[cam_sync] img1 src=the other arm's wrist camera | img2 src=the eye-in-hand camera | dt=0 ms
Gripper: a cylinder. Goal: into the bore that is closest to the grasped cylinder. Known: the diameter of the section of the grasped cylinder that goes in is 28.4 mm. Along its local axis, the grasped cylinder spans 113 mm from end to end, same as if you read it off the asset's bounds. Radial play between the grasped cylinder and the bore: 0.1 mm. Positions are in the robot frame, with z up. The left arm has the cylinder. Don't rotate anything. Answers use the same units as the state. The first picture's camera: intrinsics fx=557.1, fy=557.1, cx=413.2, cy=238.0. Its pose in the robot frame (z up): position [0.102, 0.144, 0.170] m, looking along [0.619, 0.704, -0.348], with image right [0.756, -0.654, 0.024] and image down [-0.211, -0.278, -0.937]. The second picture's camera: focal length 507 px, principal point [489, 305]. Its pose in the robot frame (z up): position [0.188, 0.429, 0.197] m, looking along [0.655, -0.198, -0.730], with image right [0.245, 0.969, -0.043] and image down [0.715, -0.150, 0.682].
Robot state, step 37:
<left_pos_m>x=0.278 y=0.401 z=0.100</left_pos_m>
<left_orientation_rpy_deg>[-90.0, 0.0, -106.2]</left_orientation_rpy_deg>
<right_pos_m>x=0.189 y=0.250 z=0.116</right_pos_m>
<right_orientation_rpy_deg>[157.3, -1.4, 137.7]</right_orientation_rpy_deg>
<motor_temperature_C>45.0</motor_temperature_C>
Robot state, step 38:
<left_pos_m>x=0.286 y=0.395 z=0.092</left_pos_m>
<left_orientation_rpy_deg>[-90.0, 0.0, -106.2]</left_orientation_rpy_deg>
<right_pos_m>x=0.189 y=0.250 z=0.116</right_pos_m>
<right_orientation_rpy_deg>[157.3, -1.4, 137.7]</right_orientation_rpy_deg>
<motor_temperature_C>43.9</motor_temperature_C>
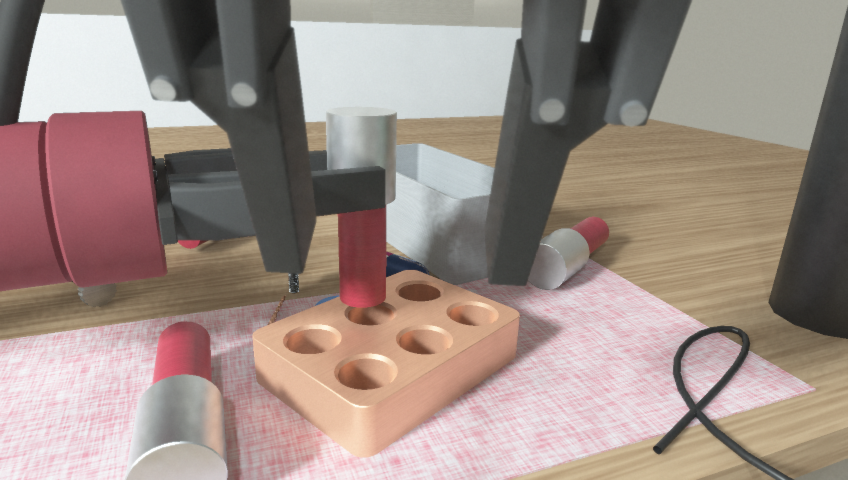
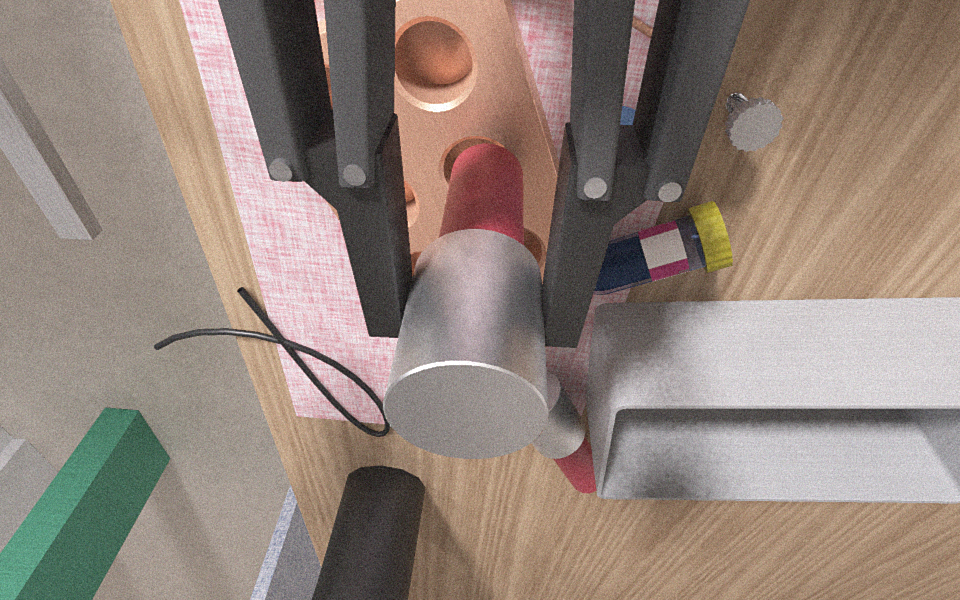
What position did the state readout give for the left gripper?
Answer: x=0.286 y=0.395 z=0.092
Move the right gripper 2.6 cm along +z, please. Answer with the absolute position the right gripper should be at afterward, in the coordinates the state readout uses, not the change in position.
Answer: x=0.189 y=0.250 z=0.142
